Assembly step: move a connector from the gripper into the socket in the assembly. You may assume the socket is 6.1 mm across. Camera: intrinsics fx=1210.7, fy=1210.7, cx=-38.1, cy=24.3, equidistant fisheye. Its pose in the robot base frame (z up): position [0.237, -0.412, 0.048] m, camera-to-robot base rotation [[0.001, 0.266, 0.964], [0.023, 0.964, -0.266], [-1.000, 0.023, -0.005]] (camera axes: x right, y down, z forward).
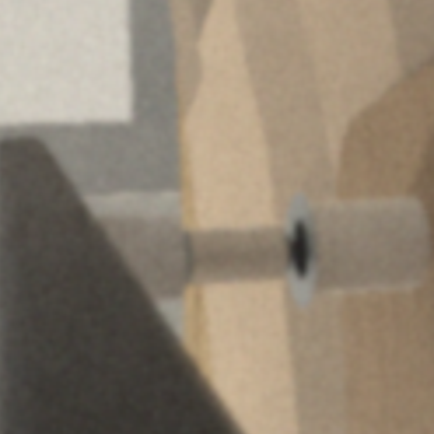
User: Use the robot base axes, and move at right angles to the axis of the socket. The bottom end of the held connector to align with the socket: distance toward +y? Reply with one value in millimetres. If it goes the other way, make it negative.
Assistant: -0.2
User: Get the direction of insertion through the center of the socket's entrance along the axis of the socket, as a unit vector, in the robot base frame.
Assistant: [0.00, 0.00, -1.00]
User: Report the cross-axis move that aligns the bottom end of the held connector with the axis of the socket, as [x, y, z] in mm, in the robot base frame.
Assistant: [-0.1, -0.2, 0.0]
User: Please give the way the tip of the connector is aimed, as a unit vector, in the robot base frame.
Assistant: [0.00, 0.00, -1.00]
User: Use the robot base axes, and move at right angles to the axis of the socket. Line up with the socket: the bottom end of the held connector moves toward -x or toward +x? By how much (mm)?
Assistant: -x, 0.1 mm
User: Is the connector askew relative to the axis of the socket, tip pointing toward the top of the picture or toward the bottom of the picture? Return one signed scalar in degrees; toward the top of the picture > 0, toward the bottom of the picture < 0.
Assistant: 0.0
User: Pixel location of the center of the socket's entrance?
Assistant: (300, 249)
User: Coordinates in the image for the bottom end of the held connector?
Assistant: (287, 252)
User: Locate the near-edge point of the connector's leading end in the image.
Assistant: (292, 251)
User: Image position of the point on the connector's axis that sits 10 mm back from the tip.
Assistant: (188, 257)
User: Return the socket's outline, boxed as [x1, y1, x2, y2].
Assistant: [292, 218, 309, 280]
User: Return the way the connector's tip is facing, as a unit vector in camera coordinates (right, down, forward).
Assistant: [1.00, -0.02, 0.00]
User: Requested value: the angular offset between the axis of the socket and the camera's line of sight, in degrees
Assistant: 74.1°
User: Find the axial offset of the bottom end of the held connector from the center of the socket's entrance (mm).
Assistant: 1.4 mm
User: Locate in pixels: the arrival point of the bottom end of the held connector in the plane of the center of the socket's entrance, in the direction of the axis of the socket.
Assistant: (300, 251)
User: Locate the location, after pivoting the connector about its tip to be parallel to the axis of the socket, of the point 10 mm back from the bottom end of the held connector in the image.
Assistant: (188, 257)
